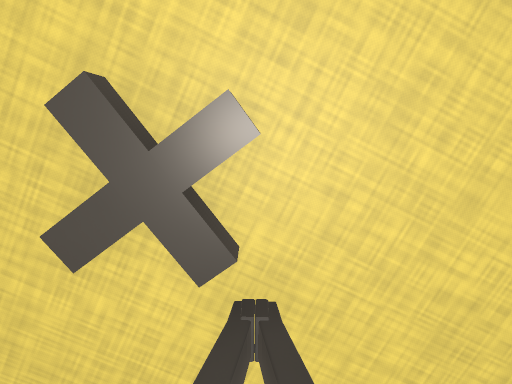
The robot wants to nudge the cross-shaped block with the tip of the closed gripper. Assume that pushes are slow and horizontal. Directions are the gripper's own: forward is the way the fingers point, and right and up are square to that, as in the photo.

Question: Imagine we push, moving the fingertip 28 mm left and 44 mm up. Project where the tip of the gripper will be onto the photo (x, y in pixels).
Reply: (200, 241)

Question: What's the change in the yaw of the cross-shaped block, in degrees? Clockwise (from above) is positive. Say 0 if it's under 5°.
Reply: 0
